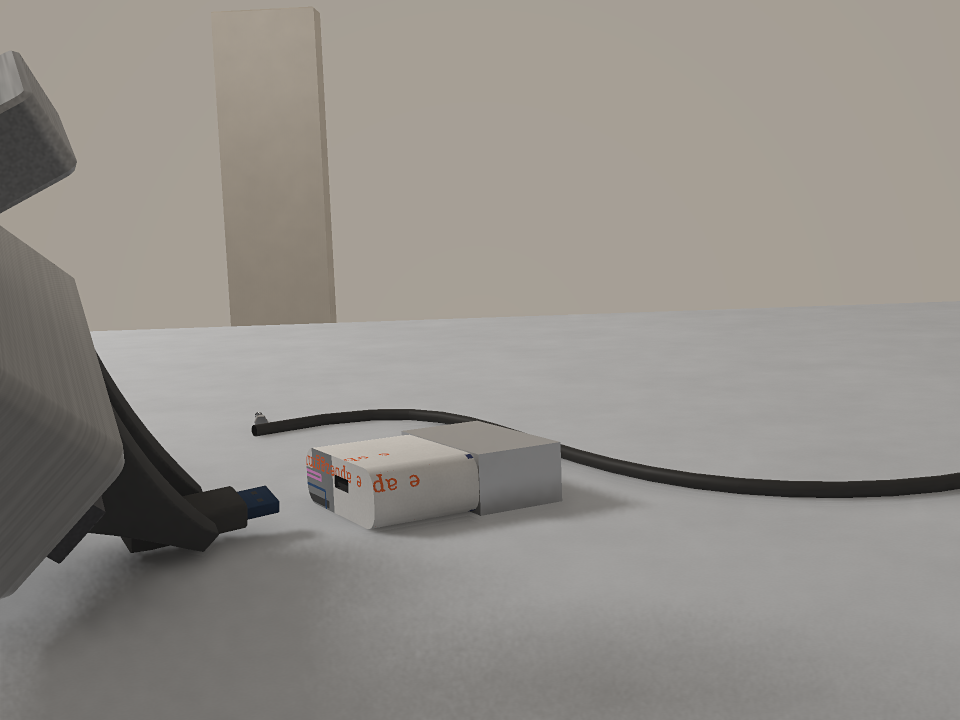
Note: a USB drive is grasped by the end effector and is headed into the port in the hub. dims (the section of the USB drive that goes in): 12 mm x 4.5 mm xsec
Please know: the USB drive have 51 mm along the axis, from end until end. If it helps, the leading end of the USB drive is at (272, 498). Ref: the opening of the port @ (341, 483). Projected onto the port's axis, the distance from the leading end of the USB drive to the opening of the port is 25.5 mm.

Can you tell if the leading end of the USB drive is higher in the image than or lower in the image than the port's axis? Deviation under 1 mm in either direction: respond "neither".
Lower

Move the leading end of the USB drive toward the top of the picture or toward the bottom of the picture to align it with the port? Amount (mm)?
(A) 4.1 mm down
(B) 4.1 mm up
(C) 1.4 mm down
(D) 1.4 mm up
D

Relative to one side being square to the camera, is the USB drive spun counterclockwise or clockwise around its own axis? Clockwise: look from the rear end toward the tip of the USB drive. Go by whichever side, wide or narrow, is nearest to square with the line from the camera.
Clockwise

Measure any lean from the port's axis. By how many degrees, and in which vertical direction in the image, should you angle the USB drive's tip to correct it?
3.6° down

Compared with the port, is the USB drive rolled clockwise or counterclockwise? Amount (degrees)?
17.4 degrees clockwise

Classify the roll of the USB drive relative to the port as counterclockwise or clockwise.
Clockwise

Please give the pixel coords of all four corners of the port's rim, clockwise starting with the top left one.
(334, 474), (348, 480), (348, 493), (334, 487)

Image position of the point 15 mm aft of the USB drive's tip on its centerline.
(230, 508)

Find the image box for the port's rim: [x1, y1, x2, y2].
[334, 474, 348, 493]

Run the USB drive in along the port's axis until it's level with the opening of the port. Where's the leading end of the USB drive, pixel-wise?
(342, 487)

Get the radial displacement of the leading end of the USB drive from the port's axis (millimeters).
1.4
